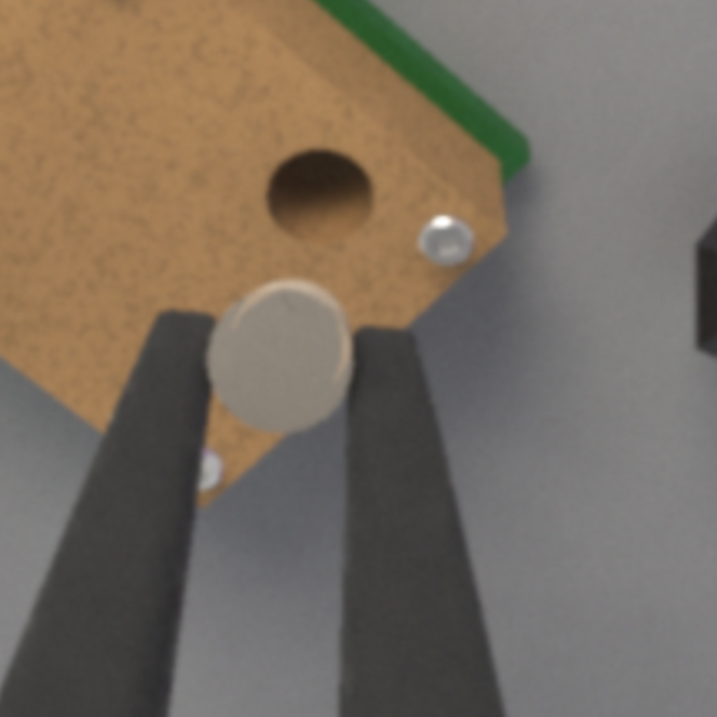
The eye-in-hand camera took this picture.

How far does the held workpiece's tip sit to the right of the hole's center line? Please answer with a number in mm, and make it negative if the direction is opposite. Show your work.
Tip at (291, 339), hole at (320, 197)
Gap along the axis ≈ 45.8 mm
Pushed straight in, it lands at (305, 152)
Its miss has a component of 17.2 px left
Scale that way ≈ 7.87 px/mm
Offset = 17.2 / 7.87 = 2.2 mm
So: -2.2

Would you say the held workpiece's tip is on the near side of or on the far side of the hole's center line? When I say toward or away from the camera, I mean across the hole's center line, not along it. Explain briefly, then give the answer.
Tip at (291, 339), hole at (320, 197)
Gap along the axis ≈ 45.8 mm
Pushed straight in, it lands at (305, 152)
Its miss has a component of 44.4 px to the near side
Scale that way ≈ 7.04 px/mm
Offset = 44.4 / 7.04 = 6.3 mm
So: near side

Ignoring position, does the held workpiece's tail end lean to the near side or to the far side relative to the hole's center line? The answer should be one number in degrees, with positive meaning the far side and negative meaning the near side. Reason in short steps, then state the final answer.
Tip at (291, 339)
30 mm back along its center line: (283, 354)
If it were straight, that would be at (279, 504)
The difference has a component of 128.3 px to the near side
At about 9.0 px/mm, that's 128.3 / 9.0 = 14.3 mm
Its tail end leans asin(14.3 / 30) = 28° that way, so its tip points to the far side
So: -28
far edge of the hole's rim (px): (316, 244)
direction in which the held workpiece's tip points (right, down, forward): [0.04, 0.00, 1.00]
